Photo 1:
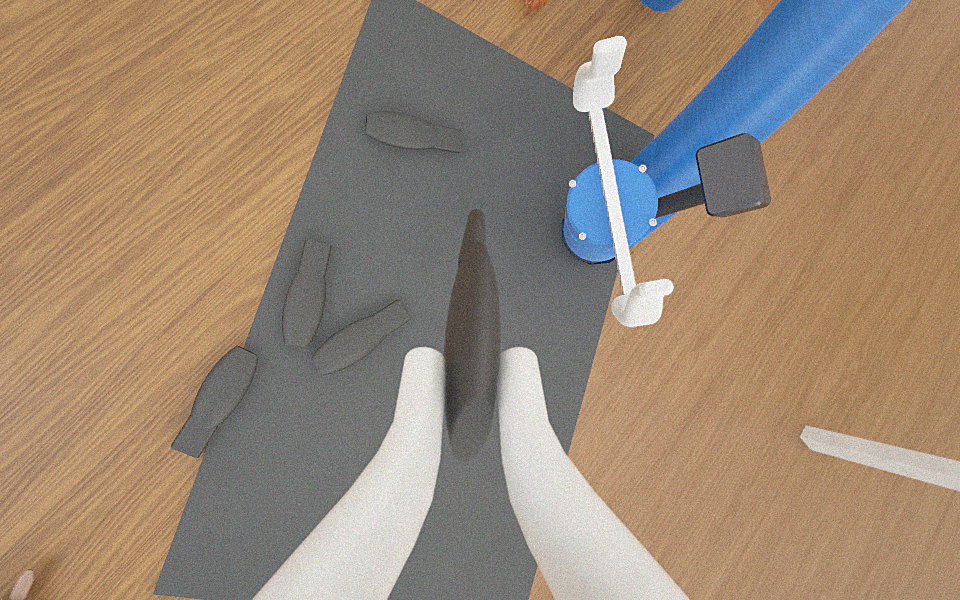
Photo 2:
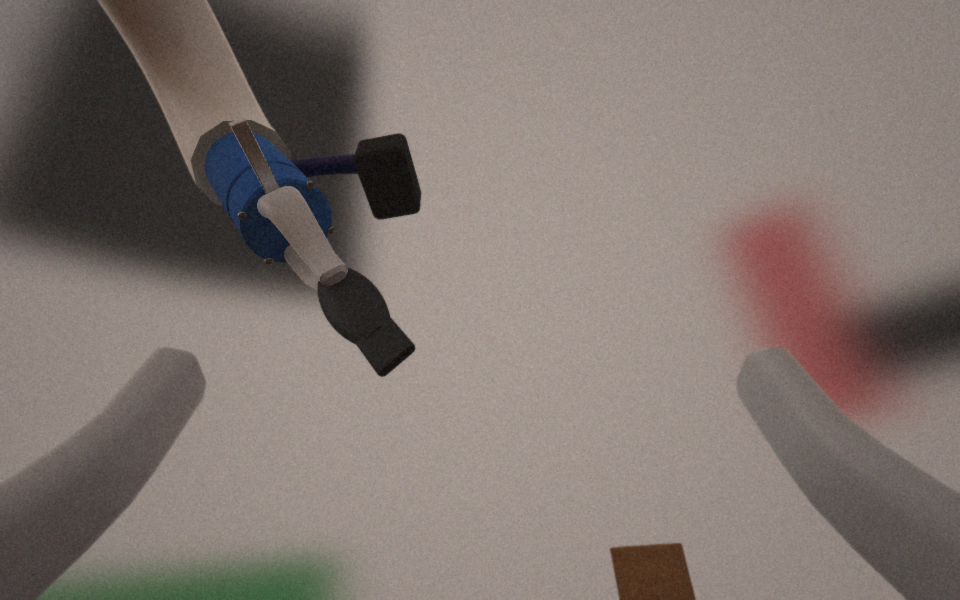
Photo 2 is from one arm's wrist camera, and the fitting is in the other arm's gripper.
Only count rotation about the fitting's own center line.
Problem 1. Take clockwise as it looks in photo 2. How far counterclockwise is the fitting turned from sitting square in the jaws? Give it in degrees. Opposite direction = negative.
13
